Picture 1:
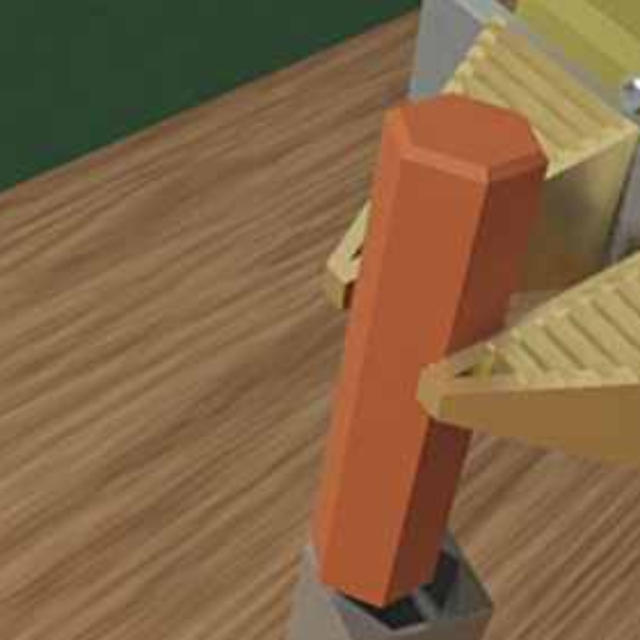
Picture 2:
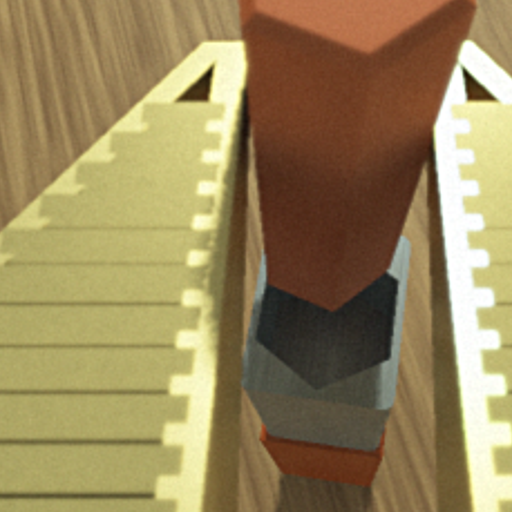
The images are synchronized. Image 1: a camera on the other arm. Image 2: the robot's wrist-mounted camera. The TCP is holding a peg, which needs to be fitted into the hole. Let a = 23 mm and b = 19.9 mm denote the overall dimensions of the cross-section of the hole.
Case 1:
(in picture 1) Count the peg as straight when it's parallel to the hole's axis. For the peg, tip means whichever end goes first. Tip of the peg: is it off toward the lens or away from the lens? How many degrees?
Toward the lens, 2°
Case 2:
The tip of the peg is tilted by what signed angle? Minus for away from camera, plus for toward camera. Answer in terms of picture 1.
+2°
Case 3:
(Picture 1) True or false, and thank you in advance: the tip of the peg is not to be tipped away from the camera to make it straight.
False
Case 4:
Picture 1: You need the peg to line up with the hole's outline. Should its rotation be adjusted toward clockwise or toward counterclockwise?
It should be adjusted toward clockwise.
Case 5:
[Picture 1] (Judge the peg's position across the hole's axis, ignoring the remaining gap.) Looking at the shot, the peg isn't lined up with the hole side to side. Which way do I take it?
Right
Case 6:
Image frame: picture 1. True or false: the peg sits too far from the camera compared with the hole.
False
